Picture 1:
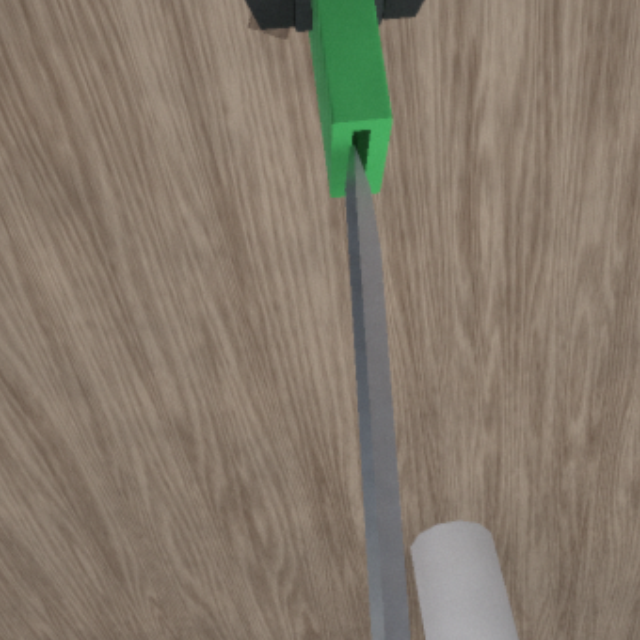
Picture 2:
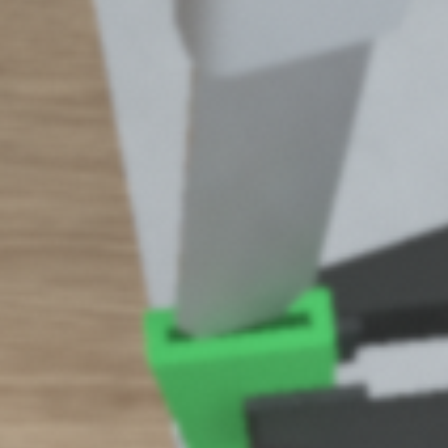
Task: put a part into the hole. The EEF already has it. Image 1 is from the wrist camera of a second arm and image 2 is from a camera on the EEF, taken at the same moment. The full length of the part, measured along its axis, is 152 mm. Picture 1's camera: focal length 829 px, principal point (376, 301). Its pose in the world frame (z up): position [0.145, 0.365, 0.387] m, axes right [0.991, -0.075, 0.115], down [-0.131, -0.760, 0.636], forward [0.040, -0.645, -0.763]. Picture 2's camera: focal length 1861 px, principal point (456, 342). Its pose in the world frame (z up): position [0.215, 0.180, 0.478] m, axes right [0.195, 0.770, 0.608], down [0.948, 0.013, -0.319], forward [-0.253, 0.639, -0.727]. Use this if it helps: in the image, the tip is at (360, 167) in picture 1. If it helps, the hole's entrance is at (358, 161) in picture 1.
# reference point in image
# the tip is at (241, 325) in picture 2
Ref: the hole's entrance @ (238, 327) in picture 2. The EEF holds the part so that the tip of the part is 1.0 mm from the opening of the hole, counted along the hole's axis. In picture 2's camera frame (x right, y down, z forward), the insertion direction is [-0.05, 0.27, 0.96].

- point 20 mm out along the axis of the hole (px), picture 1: (379, 308)
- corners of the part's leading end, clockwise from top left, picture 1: (349, 145), (354, 144), (370, 187), (365, 187)
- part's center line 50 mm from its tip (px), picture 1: (387, 566)
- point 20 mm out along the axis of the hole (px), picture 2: (227, 279)
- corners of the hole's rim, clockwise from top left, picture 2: (164, 327), (310, 310), (312, 326), (166, 344)
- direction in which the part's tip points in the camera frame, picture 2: [-0.16, 0.35, 0.92]
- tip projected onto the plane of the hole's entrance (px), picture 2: (241, 327)
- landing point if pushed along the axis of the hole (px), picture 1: (359, 160)
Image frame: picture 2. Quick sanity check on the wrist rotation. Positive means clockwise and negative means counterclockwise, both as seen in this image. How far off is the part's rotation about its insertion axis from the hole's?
-13°
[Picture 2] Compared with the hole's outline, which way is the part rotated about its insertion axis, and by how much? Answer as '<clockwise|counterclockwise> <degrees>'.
counterclockwise 13
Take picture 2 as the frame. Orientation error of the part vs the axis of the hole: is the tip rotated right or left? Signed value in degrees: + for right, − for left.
-8
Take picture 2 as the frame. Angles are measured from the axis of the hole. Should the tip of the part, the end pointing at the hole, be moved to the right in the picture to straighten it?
Yes
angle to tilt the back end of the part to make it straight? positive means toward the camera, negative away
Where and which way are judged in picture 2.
+4°
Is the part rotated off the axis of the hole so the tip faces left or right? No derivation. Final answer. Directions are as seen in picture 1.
right
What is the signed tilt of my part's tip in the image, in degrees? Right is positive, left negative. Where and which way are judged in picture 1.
4°
